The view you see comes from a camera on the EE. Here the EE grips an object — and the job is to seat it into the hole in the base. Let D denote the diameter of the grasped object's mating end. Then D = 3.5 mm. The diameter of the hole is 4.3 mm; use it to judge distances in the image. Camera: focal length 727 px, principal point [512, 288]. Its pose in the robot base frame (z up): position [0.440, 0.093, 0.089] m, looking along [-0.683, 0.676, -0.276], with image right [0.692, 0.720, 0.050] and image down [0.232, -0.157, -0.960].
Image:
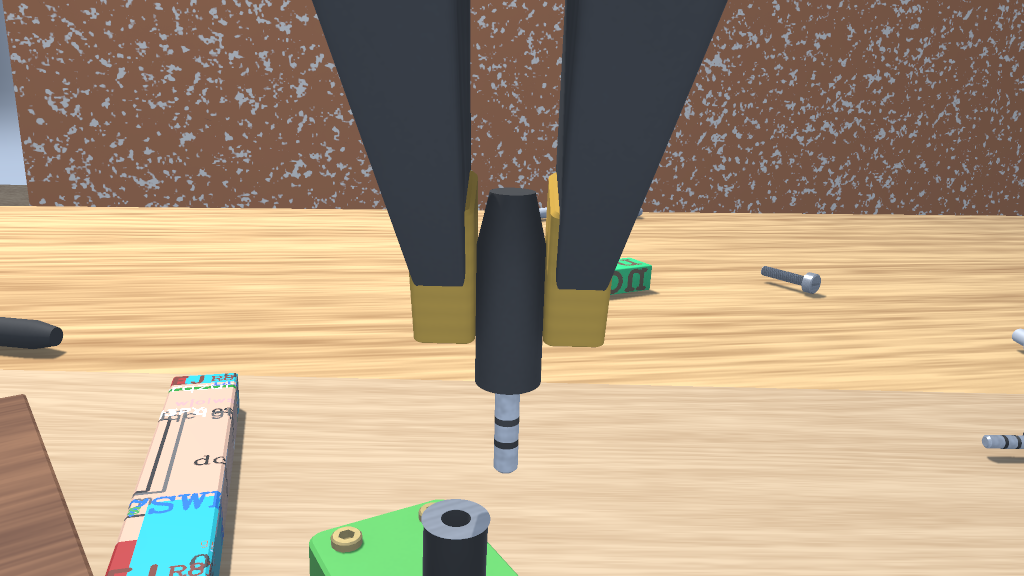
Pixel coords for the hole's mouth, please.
[456, 518]
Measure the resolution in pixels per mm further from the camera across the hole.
4.1
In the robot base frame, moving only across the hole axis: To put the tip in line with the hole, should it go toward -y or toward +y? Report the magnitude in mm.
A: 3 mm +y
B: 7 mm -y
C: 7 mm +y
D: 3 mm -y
B
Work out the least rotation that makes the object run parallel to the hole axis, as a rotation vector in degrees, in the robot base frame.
[-2, 0, 0]
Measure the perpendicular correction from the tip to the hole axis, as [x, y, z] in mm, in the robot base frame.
[-2.2, -7.2, 0.0]
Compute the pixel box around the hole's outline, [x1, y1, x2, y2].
[440, 509, 470, 527]
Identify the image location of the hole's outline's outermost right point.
[471, 519]
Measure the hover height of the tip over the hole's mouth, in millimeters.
6
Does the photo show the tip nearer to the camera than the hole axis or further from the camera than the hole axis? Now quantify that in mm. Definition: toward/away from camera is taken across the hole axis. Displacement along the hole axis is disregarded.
3 mm further
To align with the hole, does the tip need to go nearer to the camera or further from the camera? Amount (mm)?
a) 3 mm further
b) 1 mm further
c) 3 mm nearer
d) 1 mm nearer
c
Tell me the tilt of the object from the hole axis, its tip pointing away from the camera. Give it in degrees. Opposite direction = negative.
+1
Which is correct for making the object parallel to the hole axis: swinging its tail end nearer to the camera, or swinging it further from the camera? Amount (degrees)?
1° further
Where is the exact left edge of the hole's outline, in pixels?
[440, 517]
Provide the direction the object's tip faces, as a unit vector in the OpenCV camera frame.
[-0.03, 0.96, 0.29]
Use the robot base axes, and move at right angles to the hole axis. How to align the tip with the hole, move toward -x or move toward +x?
-x
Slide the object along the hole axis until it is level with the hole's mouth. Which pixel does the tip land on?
[503, 507]
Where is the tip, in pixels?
[505, 469]
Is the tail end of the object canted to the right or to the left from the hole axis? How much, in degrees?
1° left
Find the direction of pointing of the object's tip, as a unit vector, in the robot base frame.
[0.00, 0.03, -1.00]
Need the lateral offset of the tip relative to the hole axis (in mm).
8
